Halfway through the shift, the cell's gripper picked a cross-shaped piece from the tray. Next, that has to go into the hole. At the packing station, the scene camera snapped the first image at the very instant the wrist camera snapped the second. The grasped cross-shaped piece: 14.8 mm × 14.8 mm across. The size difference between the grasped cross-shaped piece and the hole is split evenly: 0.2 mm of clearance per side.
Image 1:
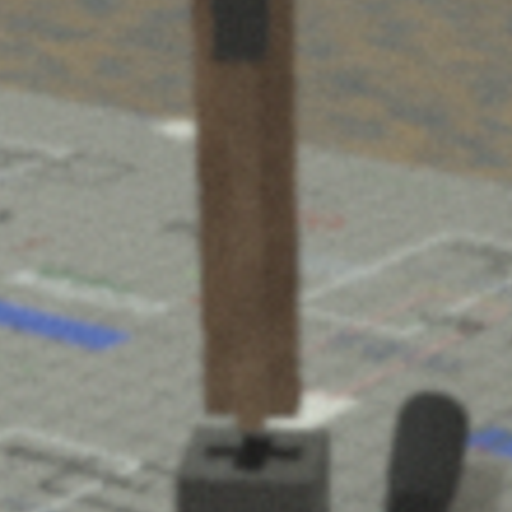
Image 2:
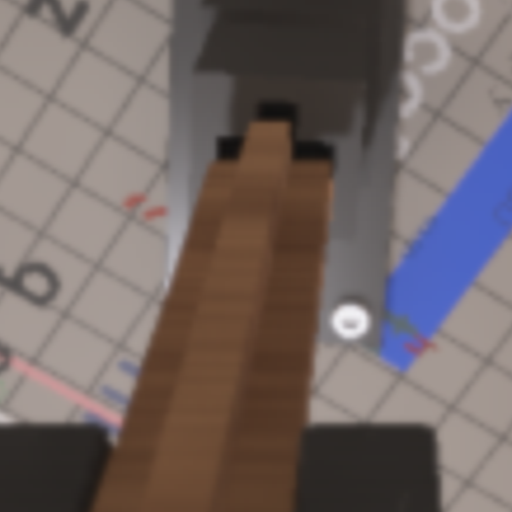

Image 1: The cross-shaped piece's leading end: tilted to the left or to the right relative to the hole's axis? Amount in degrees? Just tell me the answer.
0°
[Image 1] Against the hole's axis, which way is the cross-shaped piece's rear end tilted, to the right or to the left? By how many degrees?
0°
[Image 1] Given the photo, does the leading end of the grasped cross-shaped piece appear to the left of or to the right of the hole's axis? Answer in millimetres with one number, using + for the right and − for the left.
0
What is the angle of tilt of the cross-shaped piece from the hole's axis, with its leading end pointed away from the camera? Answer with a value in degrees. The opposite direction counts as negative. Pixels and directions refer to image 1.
-1
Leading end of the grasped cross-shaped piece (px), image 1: [253, 413]
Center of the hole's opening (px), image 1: [253, 452]
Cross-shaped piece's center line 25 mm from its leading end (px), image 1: [249, 258]
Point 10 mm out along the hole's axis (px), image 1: [252, 392]
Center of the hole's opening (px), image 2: [275, 158]
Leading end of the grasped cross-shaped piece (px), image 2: [271, 177]
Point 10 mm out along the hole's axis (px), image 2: [268, 189]
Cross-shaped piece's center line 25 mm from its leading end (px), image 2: [251, 271]
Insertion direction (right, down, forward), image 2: [0.00, -0.27, 0.96]
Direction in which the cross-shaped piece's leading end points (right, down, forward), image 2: [0.01, -0.27, 0.96]
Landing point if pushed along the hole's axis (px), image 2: [275, 157]
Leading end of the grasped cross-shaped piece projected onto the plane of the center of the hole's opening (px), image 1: [254, 452]
